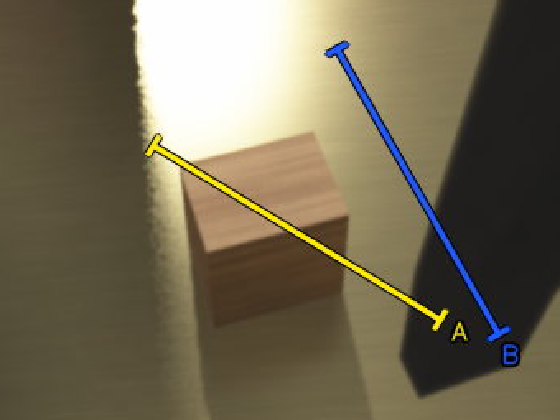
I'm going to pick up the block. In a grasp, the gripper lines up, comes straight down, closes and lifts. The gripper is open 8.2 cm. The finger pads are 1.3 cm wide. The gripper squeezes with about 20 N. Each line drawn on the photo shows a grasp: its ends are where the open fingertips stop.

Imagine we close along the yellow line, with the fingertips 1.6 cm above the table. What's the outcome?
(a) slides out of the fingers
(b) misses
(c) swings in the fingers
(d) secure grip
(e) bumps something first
d
